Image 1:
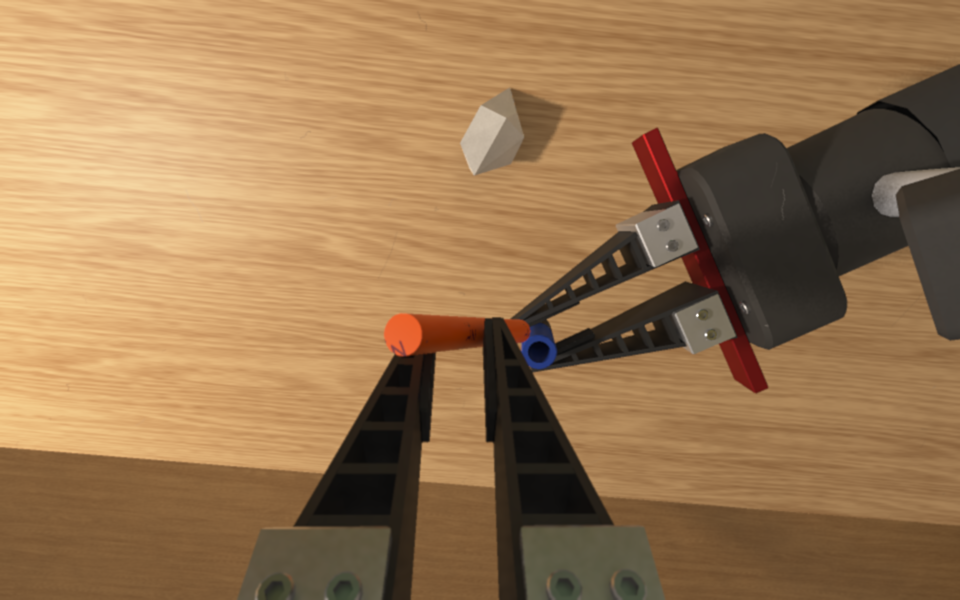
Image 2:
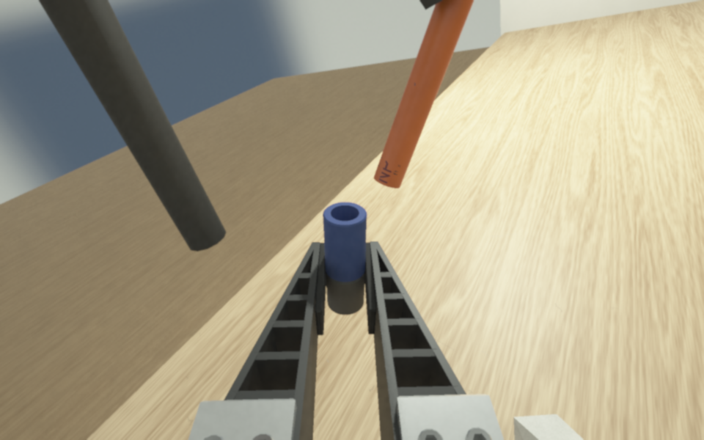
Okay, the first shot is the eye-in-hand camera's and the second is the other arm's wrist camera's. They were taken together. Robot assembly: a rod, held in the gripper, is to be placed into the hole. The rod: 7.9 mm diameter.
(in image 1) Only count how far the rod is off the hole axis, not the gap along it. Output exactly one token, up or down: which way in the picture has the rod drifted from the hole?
up
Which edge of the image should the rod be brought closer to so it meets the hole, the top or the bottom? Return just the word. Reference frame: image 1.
bottom
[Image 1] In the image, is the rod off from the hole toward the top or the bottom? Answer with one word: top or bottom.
top
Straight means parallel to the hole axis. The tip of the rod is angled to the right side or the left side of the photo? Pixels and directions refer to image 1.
It is angled to the right side.
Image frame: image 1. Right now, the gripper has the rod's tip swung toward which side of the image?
Right
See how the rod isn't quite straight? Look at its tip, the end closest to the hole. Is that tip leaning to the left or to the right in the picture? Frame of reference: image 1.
Right
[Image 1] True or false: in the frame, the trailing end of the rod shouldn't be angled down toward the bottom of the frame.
False
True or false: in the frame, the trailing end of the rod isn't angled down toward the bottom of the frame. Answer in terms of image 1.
True
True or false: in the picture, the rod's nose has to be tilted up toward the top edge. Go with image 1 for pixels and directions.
True
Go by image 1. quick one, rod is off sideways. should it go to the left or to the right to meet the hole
to the right
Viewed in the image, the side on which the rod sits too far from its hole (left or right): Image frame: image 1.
Left
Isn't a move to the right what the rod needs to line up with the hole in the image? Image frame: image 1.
Yes
